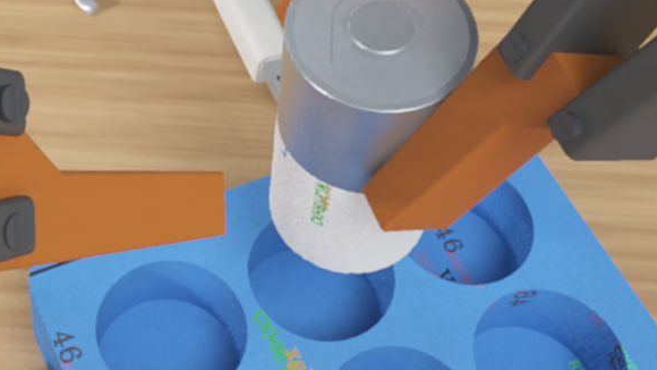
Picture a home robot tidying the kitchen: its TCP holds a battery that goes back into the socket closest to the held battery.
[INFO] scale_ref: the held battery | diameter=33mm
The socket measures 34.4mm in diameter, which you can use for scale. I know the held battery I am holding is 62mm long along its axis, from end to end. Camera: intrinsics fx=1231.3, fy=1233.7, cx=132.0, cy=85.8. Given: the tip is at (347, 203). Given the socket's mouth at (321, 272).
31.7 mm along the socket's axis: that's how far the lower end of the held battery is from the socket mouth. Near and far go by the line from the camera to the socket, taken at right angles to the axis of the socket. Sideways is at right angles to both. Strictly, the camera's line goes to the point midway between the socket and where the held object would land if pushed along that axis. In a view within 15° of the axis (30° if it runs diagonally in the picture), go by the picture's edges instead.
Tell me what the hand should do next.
Swing the battery's tail end 3.5 deg right and 2.6 deg away from the camera, pivoting on its tip. Move the battery 0.8 mm left and 0.6 mm toward the camera. Then guide it straight in.
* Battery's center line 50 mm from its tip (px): (374, 67)
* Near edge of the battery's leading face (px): (326, 269)
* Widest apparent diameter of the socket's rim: 150 px
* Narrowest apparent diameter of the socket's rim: 129 px
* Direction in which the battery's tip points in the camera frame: [0.05, 0.56, 0.83]
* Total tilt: 4.3 deg
